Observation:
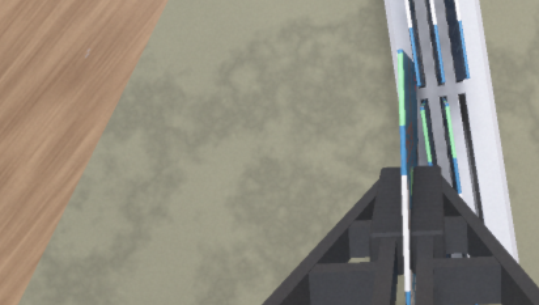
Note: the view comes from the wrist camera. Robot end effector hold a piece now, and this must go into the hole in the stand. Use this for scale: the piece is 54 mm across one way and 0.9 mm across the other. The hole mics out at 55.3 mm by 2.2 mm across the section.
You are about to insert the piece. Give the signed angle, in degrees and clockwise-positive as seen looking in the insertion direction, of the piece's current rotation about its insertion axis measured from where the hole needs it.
+6°
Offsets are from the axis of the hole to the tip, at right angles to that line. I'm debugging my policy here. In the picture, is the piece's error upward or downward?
Upward
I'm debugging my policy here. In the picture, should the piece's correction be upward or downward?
Downward
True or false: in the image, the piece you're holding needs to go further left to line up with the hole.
False
